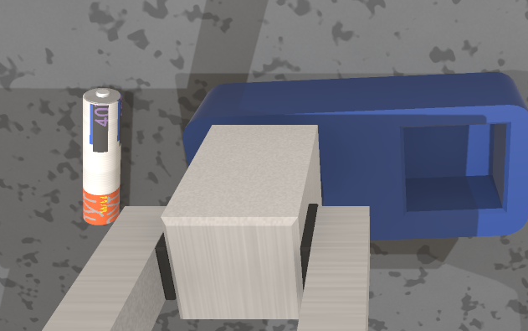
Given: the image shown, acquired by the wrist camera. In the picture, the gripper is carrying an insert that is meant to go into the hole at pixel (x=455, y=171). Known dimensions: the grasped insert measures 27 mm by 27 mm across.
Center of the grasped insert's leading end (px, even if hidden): [270, 166]
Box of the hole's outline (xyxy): [403, 125, 507, 214]
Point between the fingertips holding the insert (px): [251, 227]
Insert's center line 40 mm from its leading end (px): [235, 274]
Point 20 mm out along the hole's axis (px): [464, 216]
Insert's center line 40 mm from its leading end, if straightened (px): [234, 274]
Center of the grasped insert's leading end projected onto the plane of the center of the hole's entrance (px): [272, 158]

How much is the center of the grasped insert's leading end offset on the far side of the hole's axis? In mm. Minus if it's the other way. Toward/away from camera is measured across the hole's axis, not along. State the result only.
-1.1

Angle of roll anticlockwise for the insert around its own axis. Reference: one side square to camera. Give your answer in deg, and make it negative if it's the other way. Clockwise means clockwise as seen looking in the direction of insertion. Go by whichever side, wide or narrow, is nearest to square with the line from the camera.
20

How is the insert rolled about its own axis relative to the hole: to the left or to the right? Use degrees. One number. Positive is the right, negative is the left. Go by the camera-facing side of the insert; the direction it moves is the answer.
3

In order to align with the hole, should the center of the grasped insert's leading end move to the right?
Yes

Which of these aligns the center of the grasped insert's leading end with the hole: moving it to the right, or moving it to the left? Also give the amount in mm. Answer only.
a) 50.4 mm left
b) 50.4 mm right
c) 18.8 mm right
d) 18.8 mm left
b

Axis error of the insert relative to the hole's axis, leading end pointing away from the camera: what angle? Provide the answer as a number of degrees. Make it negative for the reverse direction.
0
